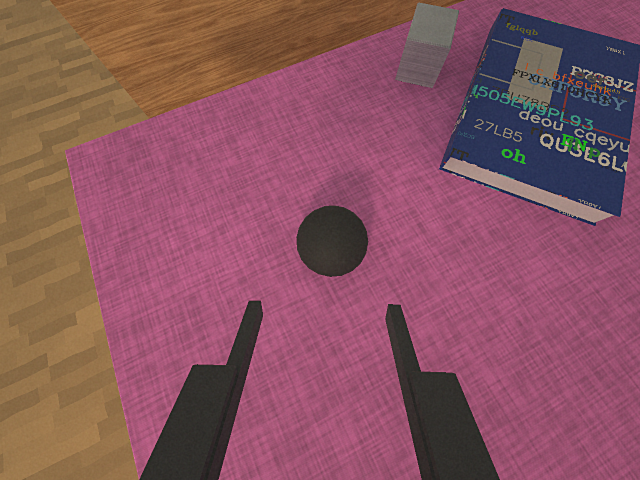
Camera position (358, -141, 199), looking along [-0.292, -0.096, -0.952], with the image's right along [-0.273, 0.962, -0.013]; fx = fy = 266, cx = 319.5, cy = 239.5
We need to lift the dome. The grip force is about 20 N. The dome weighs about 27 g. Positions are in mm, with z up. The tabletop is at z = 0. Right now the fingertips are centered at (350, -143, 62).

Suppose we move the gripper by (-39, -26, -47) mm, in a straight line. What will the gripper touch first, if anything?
The dome

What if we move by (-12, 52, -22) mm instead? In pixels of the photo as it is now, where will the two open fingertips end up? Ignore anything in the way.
(363, 315) and (472, 318)

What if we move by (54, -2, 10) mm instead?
(206, 436) and (359, 441)

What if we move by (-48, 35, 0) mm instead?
(352, 237) and (468, 239)

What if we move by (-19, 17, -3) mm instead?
(306, 280) and (424, 283)

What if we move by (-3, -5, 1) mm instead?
(254, 299) and (378, 302)

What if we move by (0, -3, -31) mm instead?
(269, 309) and (370, 312)

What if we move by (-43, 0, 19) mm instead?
(283, 217) and (413, 219)
